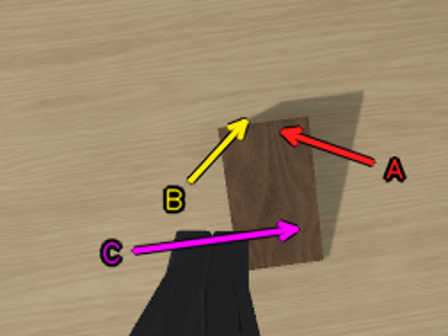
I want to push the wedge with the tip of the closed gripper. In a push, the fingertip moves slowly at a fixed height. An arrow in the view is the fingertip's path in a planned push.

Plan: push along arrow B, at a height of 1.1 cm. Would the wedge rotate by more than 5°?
Yes
